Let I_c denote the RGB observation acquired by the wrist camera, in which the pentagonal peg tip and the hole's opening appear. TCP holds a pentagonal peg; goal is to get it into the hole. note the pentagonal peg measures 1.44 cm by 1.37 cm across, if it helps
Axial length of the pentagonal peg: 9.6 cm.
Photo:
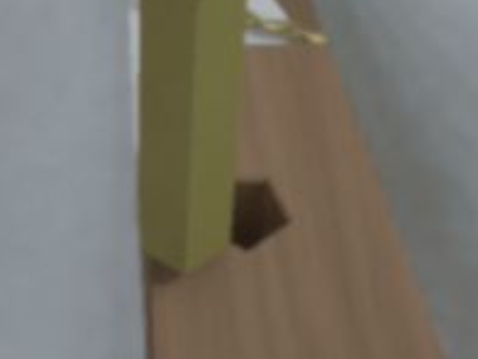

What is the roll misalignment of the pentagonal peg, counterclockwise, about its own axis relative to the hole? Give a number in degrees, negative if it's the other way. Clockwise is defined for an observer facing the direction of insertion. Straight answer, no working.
0
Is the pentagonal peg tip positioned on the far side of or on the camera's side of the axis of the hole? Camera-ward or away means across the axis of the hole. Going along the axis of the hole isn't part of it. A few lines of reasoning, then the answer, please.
Leading end at (182, 233), hole at (241, 210)
Gap along the axis ≈ 3.0 mm
Pushed straight in, it lands at (181, 246)
Its miss has a component of 40.1 px towards the camera
Scale that way ≈ 5.03 px/mm
Offset = 40.1 / 5.03 = 8.0 mm
Final answer: camera's side
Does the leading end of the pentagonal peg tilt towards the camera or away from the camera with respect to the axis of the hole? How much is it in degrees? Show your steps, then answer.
If it were straight, the pentagonal peg would be seen about 40° from end-on
It's seen about 38° from end-on
Its back end leans 40 - 38 = 2° towards the camera, so its leading end points away from the camera
Final answer: 2° away
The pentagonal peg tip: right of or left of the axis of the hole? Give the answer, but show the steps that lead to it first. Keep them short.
Leading end at (182, 233), hole at (241, 210)
Gap along the axis ≈ 3.0 mm
Pushed straight in, it lands at (181, 246)
Its miss has a component of 58.3 px left
Scale that way ≈ 6.25 px/mm
Offset = 58.3 / 6.25 = 9.3 mm
Final answer: left
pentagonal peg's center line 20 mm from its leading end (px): (185, 146)
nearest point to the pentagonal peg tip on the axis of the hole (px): (242, 197)
